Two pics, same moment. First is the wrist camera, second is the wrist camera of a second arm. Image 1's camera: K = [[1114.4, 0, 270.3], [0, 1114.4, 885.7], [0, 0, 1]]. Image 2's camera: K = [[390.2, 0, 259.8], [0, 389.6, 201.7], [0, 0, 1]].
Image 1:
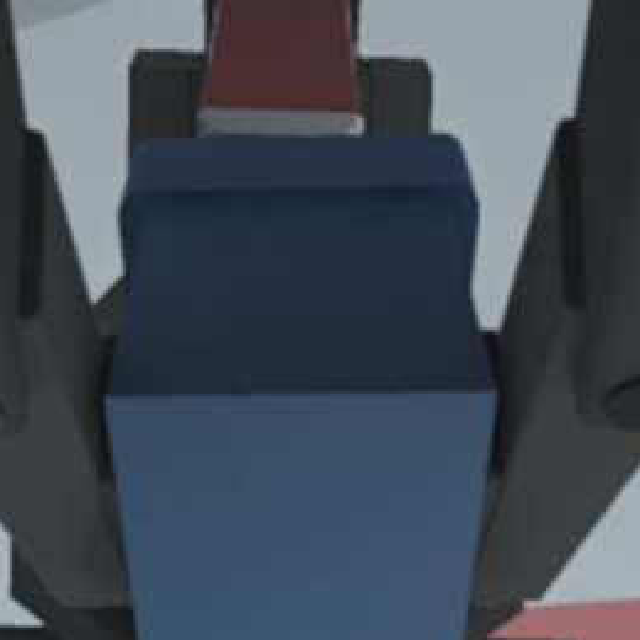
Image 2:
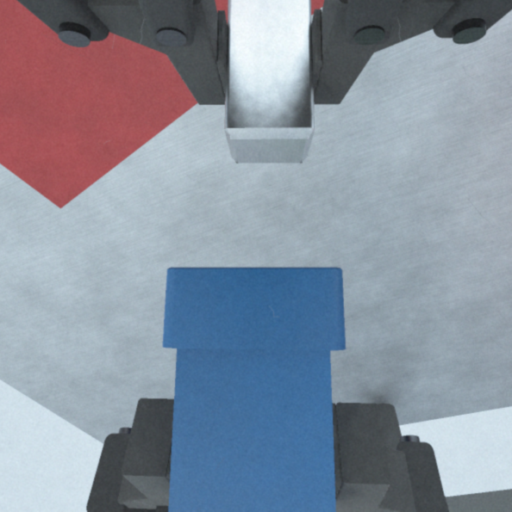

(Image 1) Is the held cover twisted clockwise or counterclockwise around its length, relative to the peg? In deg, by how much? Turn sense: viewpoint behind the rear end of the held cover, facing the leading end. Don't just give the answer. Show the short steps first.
Across its leading end, its midline runs from (146, 312) to (450, 307)
Matched to the peg, that would run from (145, 305) to (449, 314)
So it's rolled about 3° counterclockwise
Answer: Counterclockwise, 3°
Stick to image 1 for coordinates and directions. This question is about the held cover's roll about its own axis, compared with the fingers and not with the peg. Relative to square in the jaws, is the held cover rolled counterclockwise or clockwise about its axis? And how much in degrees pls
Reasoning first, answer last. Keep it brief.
Across its leading end, its midline runs from (146, 312) to (450, 307)
Square in the fingers, that would run from (146, 312) to (450, 307)
So it's rolled about 0°
Answer: 0°
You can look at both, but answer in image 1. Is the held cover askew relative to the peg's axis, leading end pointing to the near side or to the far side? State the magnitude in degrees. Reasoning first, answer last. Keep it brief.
Leading end at (297, 310)
30 mm back along its center line: (299, 479)
If it were straight, that would be at (299, 479)
The difference has a component of 0.0 px to the near side
At about 11.93 px/mm, that's 0.0 / 11.93 = 0.0 mm
Its rear end leans asin(0.0 / 30) = 0° that way
Answer: 0°
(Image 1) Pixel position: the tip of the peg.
(278, 209)
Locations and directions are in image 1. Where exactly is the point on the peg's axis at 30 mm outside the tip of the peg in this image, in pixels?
(275, 332)
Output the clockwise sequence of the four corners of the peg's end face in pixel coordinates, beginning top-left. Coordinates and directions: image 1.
(207, 126), (352, 130), (342, 284), (209, 280)
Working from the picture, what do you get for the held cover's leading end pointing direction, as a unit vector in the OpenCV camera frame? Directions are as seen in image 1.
[0.01, -0.77, 0.64]
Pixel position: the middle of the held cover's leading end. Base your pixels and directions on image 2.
(258, 272)
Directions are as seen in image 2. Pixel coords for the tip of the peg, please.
(269, 152)
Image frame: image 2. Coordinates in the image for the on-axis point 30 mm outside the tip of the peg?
(269, 299)
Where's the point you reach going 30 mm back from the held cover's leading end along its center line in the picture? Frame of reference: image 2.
(258, 444)
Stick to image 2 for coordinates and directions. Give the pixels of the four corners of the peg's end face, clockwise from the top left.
(230, 138), (309, 138), (302, 163), (236, 163)
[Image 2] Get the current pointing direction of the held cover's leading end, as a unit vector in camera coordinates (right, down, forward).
[0.00, -0.97, 0.23]
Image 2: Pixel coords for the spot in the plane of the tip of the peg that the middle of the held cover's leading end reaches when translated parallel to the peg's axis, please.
(259, 151)
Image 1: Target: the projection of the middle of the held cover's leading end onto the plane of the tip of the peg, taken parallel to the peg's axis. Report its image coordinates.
(296, 211)
